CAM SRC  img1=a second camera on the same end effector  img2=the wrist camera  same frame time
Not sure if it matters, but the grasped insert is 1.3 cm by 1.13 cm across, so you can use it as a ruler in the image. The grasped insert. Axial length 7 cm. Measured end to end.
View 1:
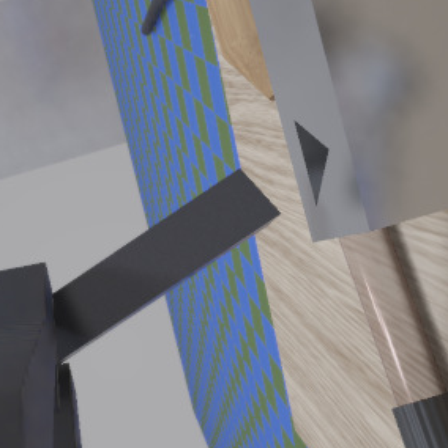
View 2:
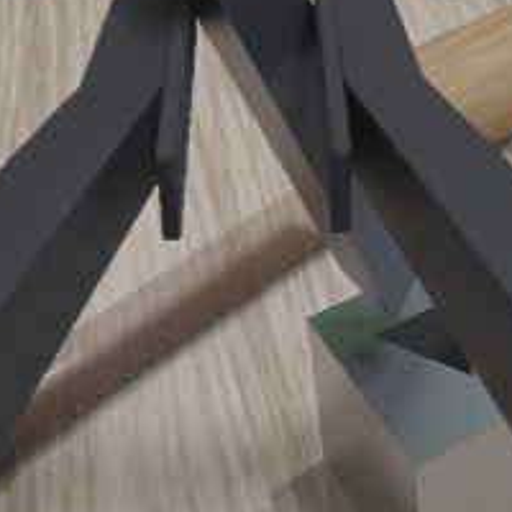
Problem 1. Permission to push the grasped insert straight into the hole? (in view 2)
No. Swing the grasped insert's rear end 16° right and 8° away from the camera, pivoting on its tip. Roll it 24° counterclockwise, as seen from its rear end. Shift the grasped insert 6 mm right and 2 mm toward the camera. Then push it straight in.
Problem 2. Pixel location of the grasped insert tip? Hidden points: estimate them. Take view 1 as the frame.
[263, 202]
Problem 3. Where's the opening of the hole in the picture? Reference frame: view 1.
[312, 159]
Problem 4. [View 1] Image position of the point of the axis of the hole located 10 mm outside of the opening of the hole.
[256, 175]
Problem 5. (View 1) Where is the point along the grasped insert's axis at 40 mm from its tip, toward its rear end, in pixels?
[78, 325]
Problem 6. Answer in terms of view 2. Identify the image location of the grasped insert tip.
[389, 279]
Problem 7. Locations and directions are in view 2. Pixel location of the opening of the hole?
[436, 333]
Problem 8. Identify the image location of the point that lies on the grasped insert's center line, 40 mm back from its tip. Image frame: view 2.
[282, 79]
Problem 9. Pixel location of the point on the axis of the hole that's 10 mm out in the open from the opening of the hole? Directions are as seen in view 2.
[434, 281]
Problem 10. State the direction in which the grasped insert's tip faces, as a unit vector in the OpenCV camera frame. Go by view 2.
[0.32, 0.72, 0.62]
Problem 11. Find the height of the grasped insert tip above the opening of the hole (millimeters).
9 mm
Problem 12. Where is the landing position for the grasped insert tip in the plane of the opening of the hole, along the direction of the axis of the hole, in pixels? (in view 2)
[392, 325]
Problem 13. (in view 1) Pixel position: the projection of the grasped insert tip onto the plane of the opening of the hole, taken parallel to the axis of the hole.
[311, 188]
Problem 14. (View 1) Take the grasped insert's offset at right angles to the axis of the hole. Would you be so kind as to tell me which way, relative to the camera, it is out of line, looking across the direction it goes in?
Away from the camera
